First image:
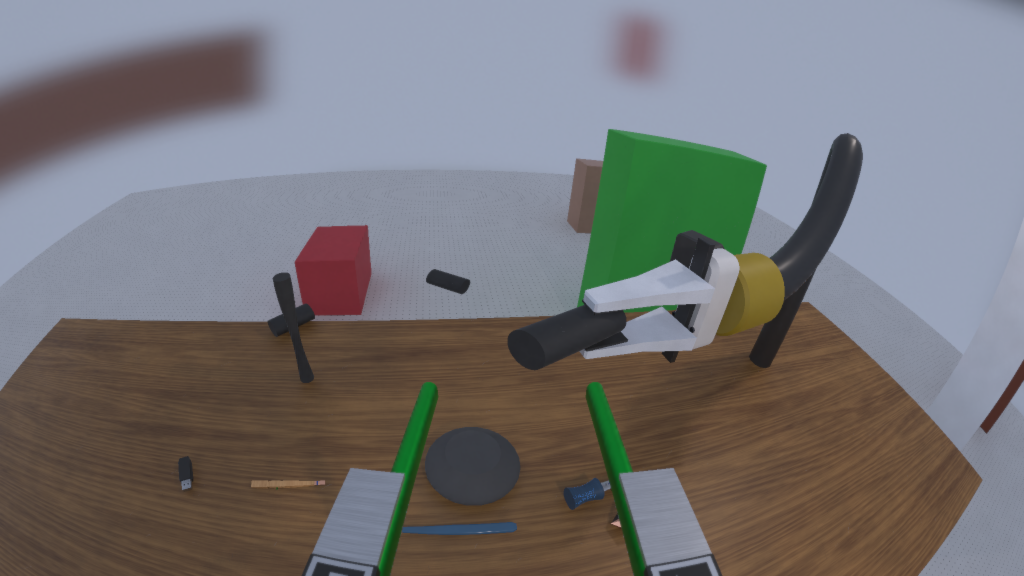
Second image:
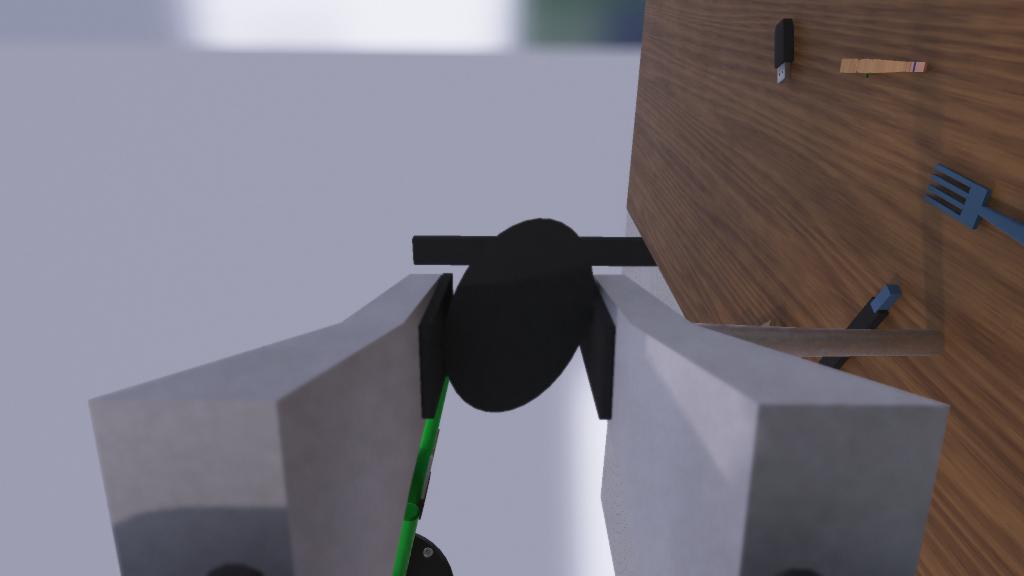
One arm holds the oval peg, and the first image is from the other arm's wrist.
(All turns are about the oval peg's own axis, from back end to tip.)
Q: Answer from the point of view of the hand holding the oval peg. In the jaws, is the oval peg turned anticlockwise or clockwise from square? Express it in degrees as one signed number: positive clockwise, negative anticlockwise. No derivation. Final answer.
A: 25
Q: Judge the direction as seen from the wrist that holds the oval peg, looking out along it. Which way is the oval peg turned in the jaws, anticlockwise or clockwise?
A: clockwise
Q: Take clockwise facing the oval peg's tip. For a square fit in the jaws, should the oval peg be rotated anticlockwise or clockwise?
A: clockwise
